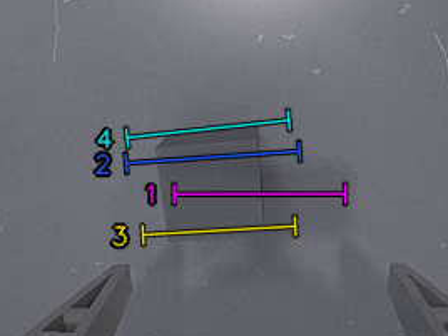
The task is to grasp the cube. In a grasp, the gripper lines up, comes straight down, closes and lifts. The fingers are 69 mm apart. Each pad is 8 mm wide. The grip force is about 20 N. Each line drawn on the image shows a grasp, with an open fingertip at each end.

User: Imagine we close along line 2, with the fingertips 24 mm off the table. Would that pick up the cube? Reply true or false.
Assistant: true
